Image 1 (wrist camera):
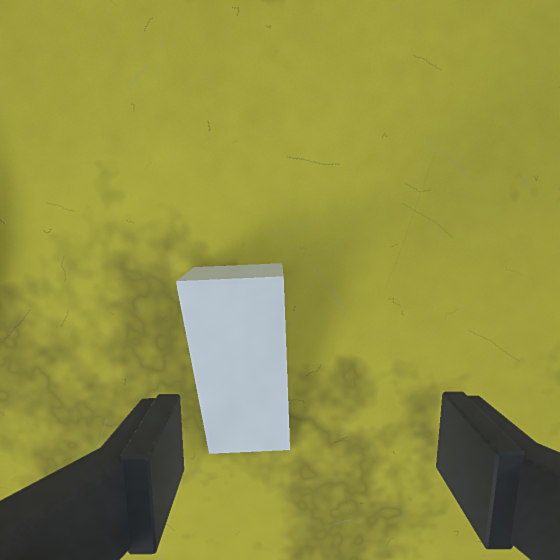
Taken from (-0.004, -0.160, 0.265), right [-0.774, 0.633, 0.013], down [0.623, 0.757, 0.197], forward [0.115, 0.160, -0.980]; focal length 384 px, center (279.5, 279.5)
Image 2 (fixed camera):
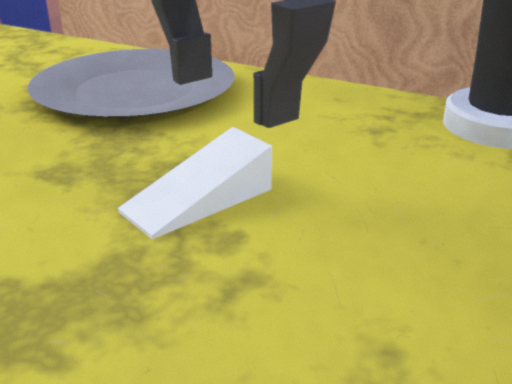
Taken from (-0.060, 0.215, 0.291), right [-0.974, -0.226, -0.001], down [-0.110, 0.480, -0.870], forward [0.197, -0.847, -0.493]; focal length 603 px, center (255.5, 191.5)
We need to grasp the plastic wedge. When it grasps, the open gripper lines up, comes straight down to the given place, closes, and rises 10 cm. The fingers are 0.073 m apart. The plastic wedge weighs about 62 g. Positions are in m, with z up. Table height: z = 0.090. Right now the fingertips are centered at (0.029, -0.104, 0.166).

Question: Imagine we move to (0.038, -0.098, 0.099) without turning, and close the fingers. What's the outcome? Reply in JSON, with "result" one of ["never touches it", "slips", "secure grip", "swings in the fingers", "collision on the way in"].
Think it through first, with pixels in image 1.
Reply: Open fingertips: (211, 368) and (369, 367)
Their height above the table: 0.009 m
Way in: a finger hits the plastic wedge at (193, 355).
Answer: {"result": "collision on the way in"}
